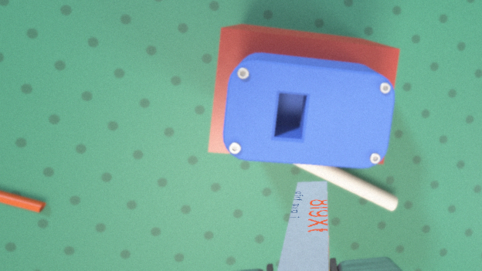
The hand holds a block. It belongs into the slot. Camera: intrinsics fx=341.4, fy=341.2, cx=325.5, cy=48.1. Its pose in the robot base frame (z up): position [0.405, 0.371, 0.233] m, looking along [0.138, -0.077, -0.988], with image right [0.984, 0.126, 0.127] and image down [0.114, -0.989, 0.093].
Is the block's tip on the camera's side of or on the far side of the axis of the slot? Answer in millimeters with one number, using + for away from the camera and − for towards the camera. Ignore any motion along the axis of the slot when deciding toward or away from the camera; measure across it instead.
+7.2

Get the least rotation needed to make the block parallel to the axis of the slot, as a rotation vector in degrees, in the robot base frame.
[7, 8, 0]

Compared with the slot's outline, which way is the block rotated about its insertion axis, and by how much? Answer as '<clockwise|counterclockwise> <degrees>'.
counterclockwise 9

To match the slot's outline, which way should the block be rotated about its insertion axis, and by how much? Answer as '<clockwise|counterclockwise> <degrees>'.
clockwise 9

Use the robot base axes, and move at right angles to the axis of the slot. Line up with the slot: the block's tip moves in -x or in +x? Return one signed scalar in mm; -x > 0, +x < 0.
+4.9

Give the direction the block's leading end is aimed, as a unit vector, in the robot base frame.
[0.14, -0.12, -0.98]

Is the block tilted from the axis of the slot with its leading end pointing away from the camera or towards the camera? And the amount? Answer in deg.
Away, 9°

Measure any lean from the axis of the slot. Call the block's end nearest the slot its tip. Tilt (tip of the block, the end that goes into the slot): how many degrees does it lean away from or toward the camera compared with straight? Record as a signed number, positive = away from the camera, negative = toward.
9°

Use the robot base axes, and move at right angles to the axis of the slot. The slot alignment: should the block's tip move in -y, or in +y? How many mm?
+y, 6.2 mm
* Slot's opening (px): [290, 117]
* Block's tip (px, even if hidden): [313, 209]
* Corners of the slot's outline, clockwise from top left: [279, 93], [307, 96], [301, 140], [273, 137]
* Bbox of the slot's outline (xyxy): [273, 93, 307, 140]
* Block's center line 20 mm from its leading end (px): [309, 256]
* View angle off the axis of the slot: 17°
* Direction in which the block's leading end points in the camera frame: [0.00, 0.04, 1.00]
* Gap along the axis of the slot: 55.9 mm
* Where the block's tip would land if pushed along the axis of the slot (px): [300, 132]
